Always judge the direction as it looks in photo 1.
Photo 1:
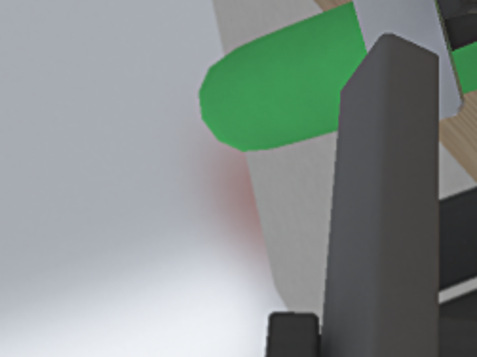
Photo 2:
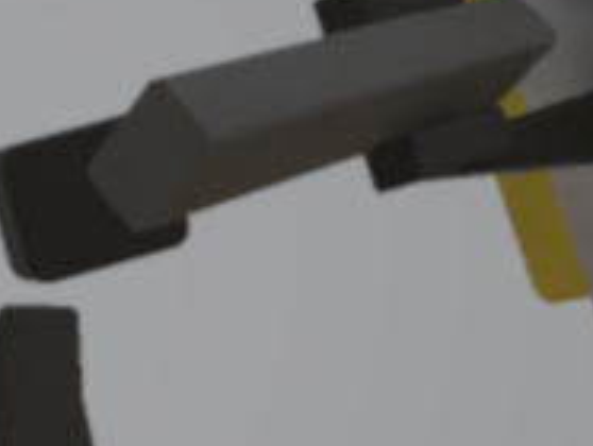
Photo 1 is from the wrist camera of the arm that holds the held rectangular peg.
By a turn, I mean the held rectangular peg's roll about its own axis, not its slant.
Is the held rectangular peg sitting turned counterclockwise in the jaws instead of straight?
no
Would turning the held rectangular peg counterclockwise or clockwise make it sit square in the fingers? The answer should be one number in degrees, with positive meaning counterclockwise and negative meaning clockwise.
26.8
